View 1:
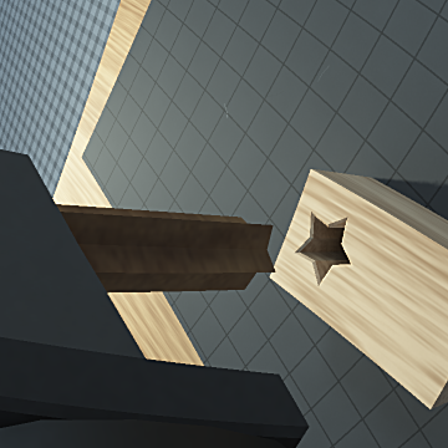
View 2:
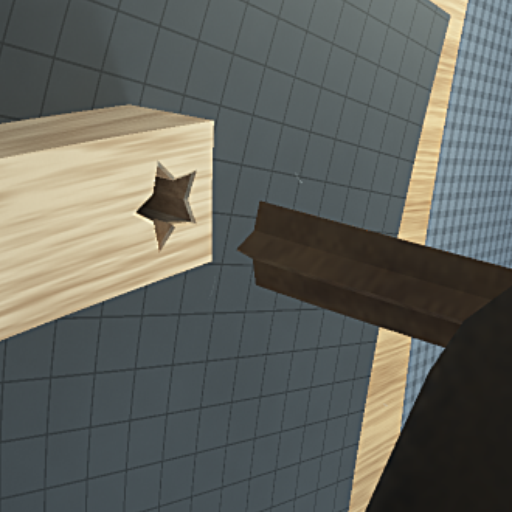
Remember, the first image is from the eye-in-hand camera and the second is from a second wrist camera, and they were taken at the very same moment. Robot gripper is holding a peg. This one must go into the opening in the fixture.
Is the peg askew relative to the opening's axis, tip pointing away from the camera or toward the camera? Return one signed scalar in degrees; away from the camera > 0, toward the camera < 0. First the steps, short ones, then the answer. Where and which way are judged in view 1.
If it were straight, the peg would be seen about 43° from end-on
It's seen about 43° from end-on
Its back end leans 43 - 43 = 0°
Answer: 0
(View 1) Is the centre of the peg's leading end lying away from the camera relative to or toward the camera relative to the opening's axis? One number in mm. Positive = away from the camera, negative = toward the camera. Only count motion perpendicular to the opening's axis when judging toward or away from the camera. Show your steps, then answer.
View 1: tip at (251, 252), opening at (324, 247)
View 2: tip at (266, 240), opening at (168, 204)
Let g be the gap along the axis, d the offset away from view 1's camera, and s the offset downward in view 1
s ≈ 1.6 mm
In view 1 it looks 21.6 mm out along the axis: 0.6 g + 0.8 d = 21.6
In view 2 it looks 1.9 mm across the axis (down is positive): -0.77 d - 0.64 s = 1.9
Solving: g = 41.1 mm, d = -3.8 mm
Answer: -3.8
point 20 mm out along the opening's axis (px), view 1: (288, 246)
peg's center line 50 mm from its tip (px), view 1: (112, 248)
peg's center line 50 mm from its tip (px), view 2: (439, 292)
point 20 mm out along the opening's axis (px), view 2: (217, 218)
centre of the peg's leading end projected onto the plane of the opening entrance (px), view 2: (158, 208)
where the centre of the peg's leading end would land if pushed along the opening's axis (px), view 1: (333, 251)
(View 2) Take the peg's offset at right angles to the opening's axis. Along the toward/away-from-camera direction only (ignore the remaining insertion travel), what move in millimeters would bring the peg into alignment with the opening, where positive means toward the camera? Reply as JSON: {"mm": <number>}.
{"mm": -3.7}
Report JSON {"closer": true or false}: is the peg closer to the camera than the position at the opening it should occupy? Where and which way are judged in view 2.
{"closer": true}
